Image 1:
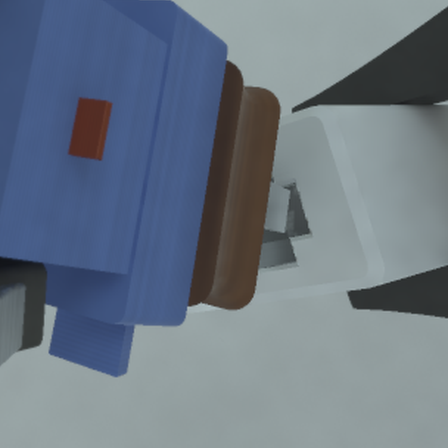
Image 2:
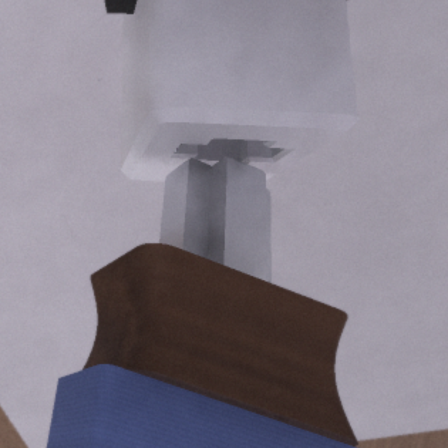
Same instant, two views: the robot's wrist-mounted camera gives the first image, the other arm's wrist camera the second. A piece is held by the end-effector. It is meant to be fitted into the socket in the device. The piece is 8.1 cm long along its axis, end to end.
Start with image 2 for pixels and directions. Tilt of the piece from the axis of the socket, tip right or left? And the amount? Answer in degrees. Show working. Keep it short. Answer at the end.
Tip at [217, 181]
30 mm back along its center line: [209, 364]
If it were straight, that would be at [223, 374]
The difference has a component of 12.5 px left
At about 7.21 px/mm, that's 12.5 / 7.21 = 1.7 mm
Its tail end leans asin(1.7 / 30) = 3° that way, so its tip points right
=> Right, 3°

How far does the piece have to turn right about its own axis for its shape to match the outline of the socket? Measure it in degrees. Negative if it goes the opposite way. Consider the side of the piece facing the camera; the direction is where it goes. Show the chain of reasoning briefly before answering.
Across its tip, its midline runs from [179, 165] to [254, 196]
Matched to the socket, that would run from [173, 173] to [262, 189]
So it's rolled about 21° right
=> -21

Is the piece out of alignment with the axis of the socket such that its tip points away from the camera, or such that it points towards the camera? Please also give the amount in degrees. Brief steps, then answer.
If it were straight, the piece would be seen about 78° from end-on
It's seen about 59° from end-on
Its tail end leans 78 - 59 = 19° towards the camera, so its tip points away from the camera
=> Away, 19°

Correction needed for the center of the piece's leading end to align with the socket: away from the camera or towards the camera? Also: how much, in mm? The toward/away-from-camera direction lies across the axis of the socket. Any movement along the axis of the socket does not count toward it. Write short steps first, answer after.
Image 2: tip at [217, 181], socket at [229, 153]
Image 1: tip at [244, 204], socket at [259, 217]
Let g be the gap along the axis, d the offset away from image 2's camera, and s the offset to the right in image 2
s ≈ -2.1 mm
In image 2 it looks 4.6 mm out along the axis: 0.97 g + 0.24 d = 4.6
In image 1 it looks 2.0 mm out along the axis: 0.56 g + 0.78 d - 0.26 s = 2.0
Solving: g = 5.2 mm, d = -1.9 mm
=> Away, 1.9 mm

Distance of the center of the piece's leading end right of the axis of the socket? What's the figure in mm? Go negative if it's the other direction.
-2.1

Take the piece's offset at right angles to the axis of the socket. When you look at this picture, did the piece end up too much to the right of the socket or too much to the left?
left
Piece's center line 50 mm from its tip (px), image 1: [110, 153]
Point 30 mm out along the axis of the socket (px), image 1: [147, 235]
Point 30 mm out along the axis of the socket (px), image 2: [236, 339]
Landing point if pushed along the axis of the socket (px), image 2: [216, 151]
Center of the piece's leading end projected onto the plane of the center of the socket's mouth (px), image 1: [261, 202]

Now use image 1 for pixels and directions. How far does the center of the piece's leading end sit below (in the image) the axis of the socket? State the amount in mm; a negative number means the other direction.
-2.6

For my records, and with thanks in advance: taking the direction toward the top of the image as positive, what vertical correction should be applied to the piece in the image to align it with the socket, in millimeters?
-2.6 mm

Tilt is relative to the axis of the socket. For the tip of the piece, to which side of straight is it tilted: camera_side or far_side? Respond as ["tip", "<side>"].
["tip", "far_side"]

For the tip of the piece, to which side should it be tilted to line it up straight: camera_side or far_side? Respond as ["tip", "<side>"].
["tip", "camera_side"]
